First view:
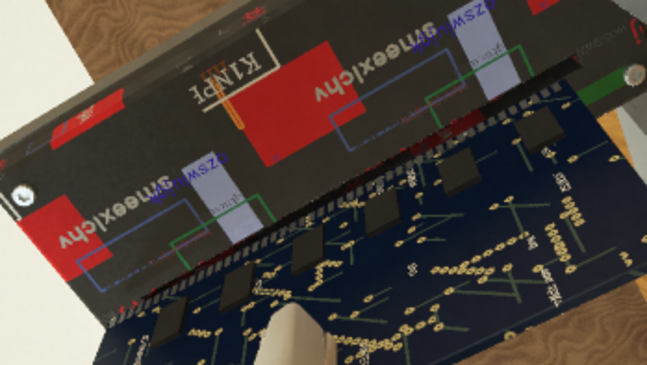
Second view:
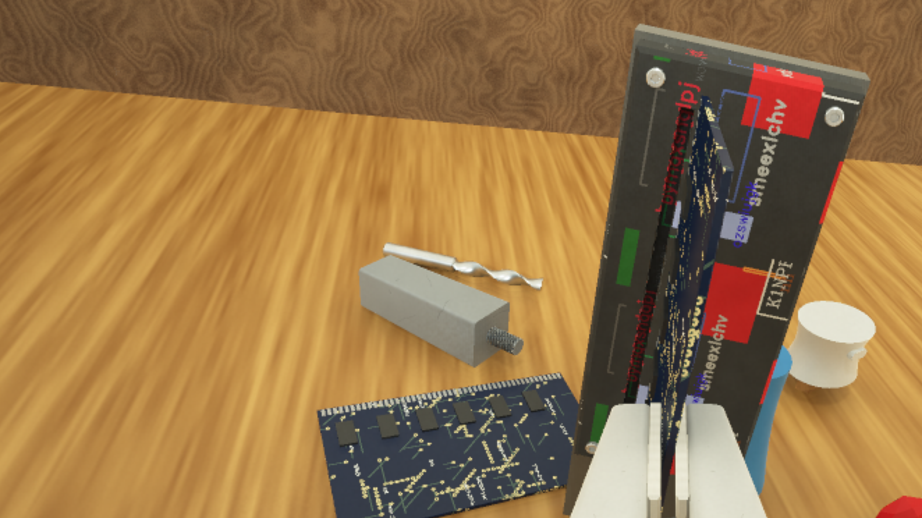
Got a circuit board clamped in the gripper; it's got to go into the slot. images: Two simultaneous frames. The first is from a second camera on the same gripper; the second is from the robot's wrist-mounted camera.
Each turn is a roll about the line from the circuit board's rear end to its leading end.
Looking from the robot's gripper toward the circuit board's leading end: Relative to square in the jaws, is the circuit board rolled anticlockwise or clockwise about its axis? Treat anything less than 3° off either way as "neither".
Clockwise
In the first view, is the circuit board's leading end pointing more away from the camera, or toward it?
Away
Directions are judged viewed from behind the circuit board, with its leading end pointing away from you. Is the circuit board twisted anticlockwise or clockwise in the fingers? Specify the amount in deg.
Clockwise, 9°
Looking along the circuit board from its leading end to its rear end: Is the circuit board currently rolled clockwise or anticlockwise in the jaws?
Anticlockwise
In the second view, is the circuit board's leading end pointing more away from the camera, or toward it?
Away
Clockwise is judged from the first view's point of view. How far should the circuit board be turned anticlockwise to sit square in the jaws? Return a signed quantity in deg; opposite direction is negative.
9
